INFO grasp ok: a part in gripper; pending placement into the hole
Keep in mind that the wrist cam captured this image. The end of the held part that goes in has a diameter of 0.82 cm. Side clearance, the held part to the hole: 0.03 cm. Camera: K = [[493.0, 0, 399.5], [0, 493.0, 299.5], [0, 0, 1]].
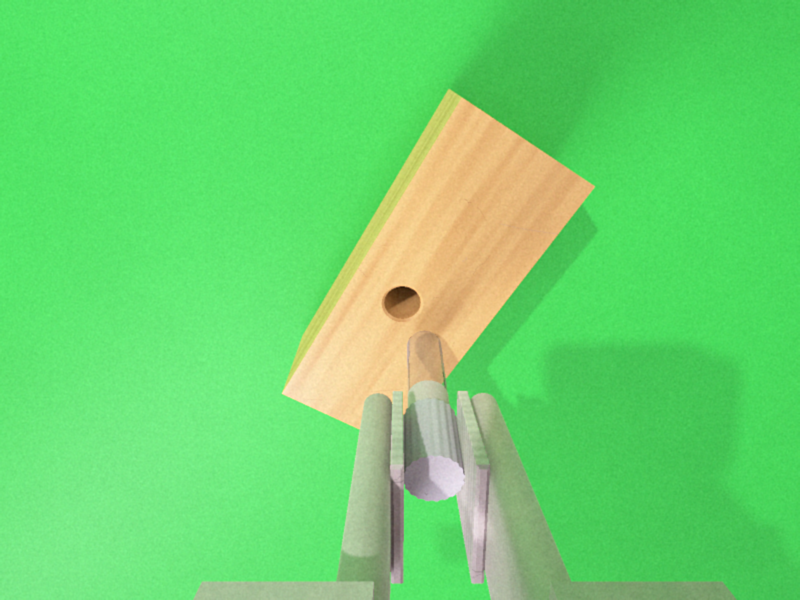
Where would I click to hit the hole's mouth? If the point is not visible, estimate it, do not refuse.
[402, 303]
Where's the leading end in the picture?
[424, 344]
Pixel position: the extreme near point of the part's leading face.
[423, 330]
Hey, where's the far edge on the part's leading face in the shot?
[424, 356]
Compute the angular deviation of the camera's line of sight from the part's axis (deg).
31.5°
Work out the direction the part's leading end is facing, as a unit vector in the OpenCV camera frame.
[0.01, -0.44, 0.90]
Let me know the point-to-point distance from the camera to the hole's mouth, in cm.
11.8 cm
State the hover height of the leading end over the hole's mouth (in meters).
0.0037 m
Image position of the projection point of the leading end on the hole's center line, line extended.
[402, 310]
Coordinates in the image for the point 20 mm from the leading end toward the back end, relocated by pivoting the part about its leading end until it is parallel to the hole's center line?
[428, 395]
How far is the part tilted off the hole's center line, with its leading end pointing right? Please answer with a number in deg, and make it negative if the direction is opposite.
0.2
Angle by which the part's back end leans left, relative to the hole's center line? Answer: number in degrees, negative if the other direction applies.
0.2
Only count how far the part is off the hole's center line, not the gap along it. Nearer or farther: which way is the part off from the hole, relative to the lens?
Farther
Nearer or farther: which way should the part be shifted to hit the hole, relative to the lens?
Nearer
